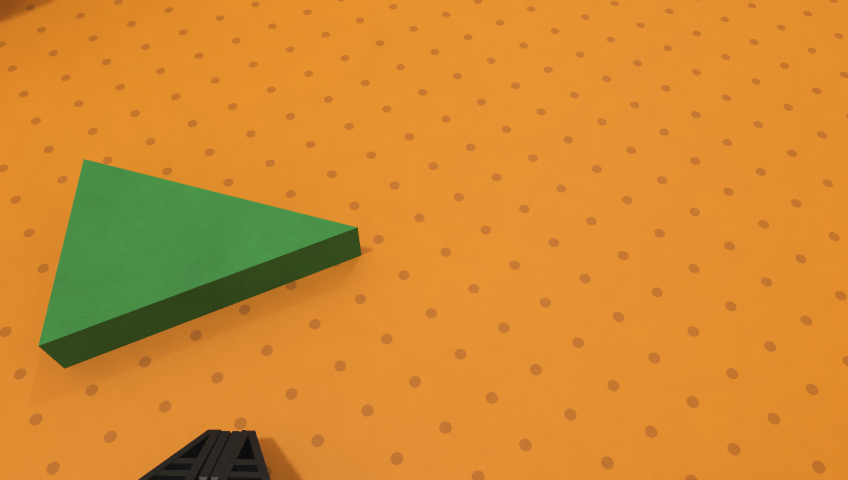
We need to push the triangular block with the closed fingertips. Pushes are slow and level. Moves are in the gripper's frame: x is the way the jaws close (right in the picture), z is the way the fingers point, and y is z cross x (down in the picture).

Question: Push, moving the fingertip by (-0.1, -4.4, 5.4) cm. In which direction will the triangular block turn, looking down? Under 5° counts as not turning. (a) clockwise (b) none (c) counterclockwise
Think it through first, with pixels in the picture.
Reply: The push goes from (233, 449) to (271, 199).
In the picture, it goes mostly up.
The center of mass is at (170, 253).
The push's line passes right of the center of mass.
Pushing up, right of the center of mass, turns it counterclockwise.
Answer: c
